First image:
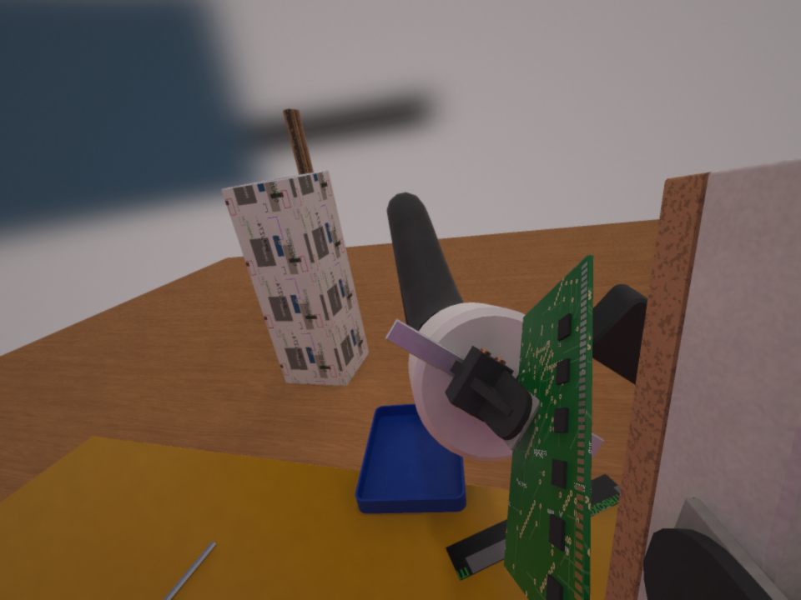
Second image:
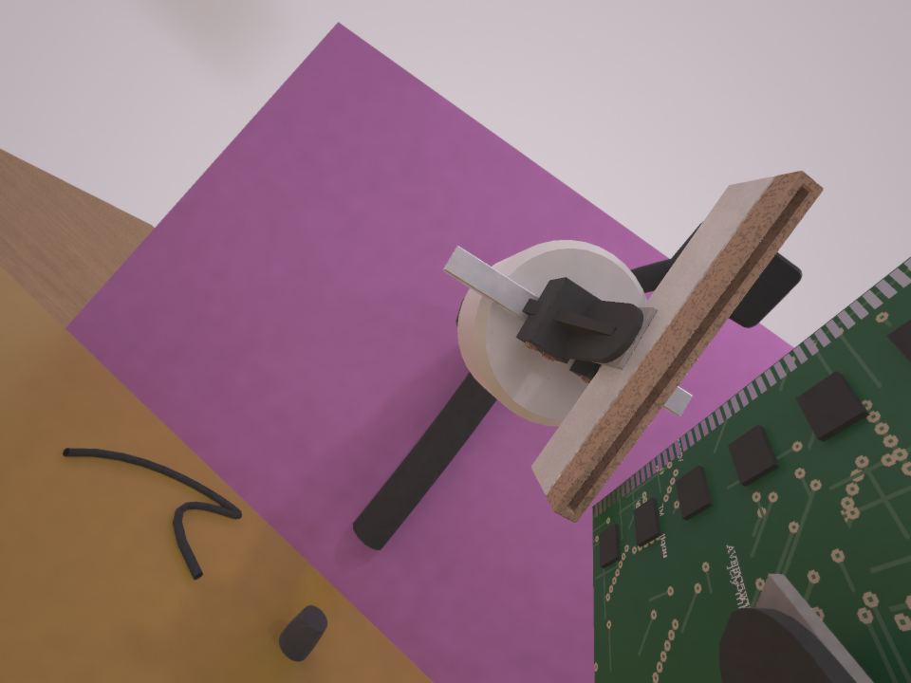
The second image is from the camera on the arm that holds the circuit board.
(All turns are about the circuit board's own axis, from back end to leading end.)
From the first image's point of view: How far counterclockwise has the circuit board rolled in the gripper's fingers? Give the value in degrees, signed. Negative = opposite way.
17.4

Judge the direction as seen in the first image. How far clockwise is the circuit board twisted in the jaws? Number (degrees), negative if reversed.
-17.4

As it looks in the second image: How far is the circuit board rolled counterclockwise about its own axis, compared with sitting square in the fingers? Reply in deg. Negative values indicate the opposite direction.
-17.4

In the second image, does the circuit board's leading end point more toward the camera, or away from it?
away
